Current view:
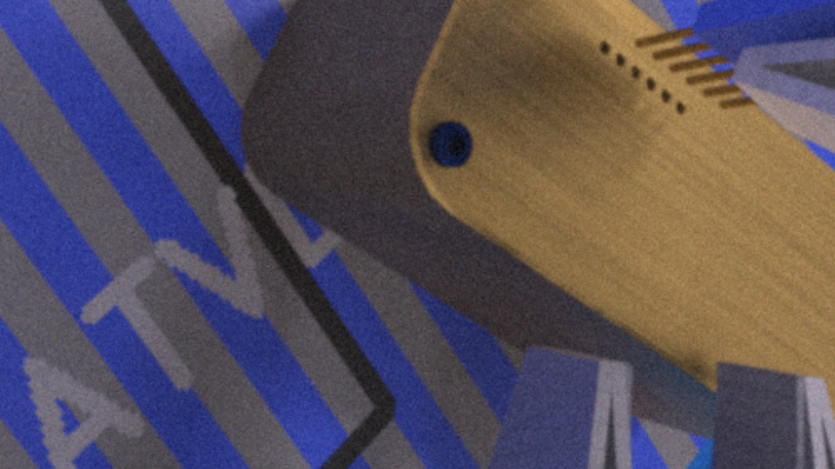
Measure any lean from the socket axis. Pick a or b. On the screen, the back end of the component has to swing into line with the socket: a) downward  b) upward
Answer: a
